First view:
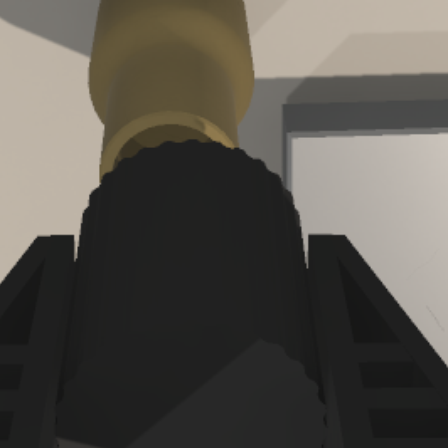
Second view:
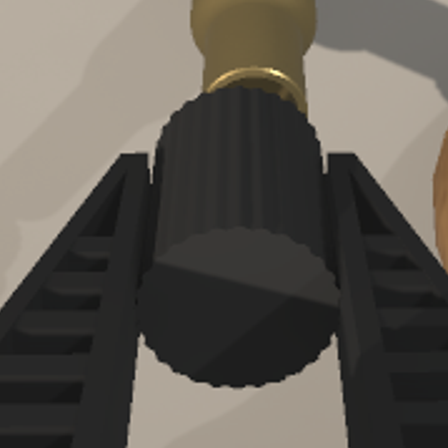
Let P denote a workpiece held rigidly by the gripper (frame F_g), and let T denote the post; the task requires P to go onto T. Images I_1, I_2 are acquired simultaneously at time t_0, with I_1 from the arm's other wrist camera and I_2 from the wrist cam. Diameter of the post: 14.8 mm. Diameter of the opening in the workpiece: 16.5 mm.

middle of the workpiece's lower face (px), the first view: (191, 234)
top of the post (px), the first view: (170, 176)
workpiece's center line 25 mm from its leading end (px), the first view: (190, 424)
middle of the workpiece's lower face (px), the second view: (238, 158)
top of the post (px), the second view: (254, 113)
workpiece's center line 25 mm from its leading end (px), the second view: (238, 305)
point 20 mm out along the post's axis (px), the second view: (254, 217)
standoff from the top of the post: 10.1 mm
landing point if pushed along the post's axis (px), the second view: (239, 110)
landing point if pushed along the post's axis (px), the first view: (189, 182)

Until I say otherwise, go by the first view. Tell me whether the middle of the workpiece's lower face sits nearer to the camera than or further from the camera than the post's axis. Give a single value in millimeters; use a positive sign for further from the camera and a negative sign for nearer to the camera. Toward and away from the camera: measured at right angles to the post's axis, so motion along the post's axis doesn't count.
0.6

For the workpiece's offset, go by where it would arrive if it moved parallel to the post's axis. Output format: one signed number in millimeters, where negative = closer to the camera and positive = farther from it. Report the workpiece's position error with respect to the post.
0.6

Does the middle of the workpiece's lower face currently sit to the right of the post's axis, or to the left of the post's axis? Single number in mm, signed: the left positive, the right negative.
-2.0

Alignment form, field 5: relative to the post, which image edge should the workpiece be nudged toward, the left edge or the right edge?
Left edge

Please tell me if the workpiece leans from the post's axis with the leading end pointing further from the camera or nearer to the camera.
nearer

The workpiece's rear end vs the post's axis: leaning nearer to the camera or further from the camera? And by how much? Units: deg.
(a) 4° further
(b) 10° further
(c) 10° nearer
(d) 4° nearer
a

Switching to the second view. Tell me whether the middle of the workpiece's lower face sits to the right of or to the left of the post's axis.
left

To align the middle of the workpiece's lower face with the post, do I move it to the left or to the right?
right
